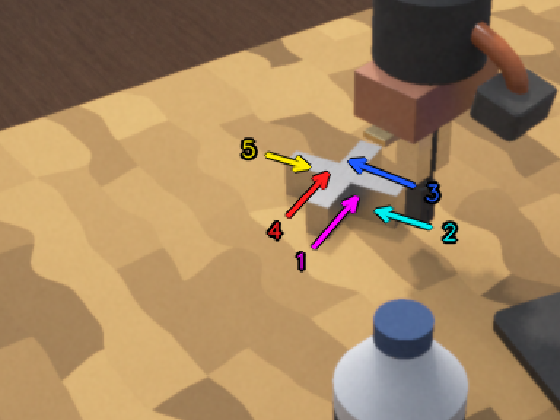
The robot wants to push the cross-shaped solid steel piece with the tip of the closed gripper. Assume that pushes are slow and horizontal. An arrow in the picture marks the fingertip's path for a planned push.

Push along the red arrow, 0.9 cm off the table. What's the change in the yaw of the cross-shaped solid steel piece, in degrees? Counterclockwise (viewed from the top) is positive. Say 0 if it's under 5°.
-39
